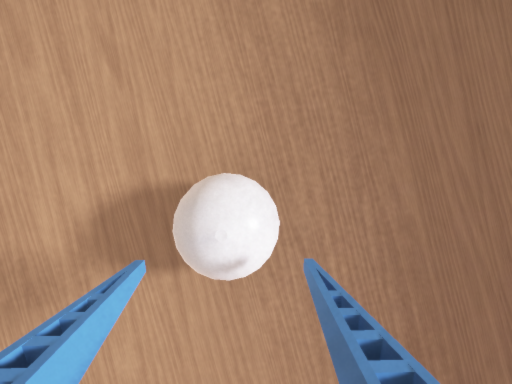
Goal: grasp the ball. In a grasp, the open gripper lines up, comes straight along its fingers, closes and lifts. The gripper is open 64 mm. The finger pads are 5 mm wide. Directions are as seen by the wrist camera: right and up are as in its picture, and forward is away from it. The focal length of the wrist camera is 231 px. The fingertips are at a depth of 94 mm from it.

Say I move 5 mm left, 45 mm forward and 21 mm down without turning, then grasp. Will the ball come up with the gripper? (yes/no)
no

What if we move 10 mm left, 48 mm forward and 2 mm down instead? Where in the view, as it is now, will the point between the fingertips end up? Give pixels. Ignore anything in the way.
(219, 244)

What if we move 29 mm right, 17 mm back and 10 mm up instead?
(304, 249)

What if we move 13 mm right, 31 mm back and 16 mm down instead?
(257, 361)

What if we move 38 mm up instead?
(225, 172)
